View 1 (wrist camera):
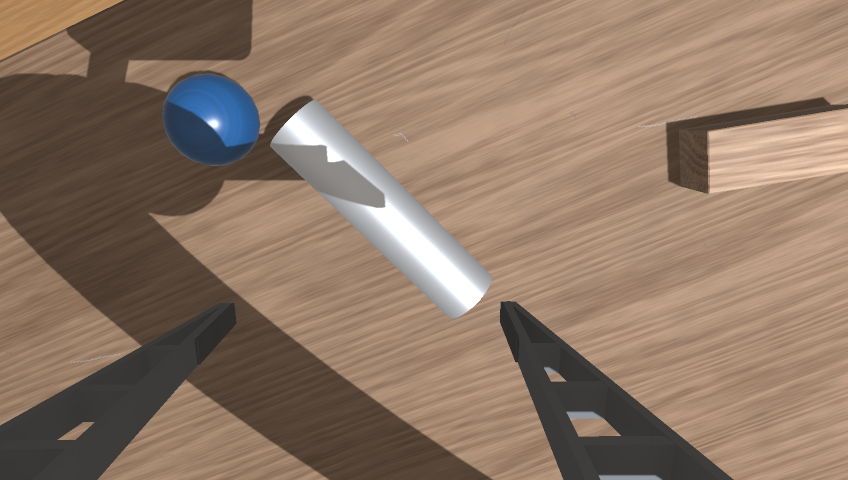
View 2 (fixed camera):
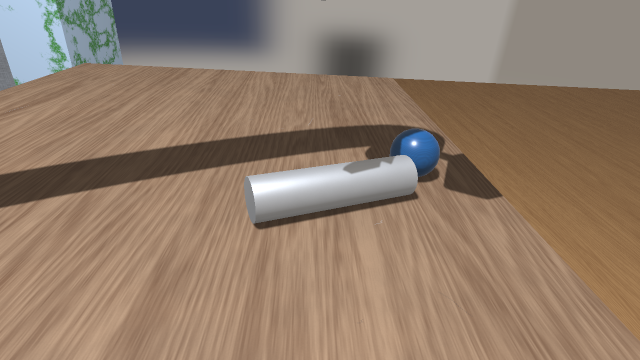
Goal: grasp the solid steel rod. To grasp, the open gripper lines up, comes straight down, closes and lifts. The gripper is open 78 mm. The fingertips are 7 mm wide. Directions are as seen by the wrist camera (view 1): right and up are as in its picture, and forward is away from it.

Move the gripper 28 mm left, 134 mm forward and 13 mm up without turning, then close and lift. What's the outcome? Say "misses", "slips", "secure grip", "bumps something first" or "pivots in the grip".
bumps something first

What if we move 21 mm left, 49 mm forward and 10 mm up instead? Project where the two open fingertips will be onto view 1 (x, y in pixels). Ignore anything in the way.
[229, 268] and [426, 267]

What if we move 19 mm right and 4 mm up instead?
[300, 299] and [564, 298]

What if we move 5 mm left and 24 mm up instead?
[219, 230] and [484, 229]

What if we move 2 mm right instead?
[244, 313] and [508, 311]

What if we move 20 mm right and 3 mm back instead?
[301, 314] and [572, 313]

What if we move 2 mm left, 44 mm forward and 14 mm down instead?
[273, 332] and [475, 331]

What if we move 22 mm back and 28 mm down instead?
[200, 438] and [514, 435]

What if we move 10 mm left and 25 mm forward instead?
[234, 302] and [459, 301]
